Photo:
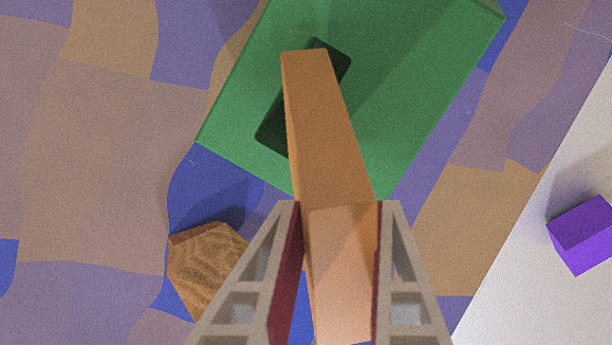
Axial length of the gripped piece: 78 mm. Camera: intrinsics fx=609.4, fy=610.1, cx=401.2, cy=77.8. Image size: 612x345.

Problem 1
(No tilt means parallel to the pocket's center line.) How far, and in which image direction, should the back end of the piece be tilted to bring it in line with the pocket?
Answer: 18° to the left
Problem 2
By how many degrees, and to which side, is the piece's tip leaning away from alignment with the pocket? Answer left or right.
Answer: 18 degrees, left
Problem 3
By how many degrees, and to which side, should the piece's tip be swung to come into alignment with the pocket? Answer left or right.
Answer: 18 degrees, right
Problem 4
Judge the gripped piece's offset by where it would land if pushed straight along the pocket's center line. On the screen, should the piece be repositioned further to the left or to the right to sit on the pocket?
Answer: It should be repositioned further to the left.
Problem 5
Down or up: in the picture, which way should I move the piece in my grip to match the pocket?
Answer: down
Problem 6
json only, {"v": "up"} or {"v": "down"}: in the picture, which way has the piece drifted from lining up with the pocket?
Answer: {"v": "up"}
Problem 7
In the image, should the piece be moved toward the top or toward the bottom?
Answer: Bottom
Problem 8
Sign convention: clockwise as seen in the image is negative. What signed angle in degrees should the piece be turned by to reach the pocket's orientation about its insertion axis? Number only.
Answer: -31
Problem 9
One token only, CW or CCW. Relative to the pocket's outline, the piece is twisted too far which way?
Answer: CCW
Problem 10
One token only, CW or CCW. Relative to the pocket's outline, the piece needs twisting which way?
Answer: CW
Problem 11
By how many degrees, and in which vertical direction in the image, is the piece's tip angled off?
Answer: 12° up
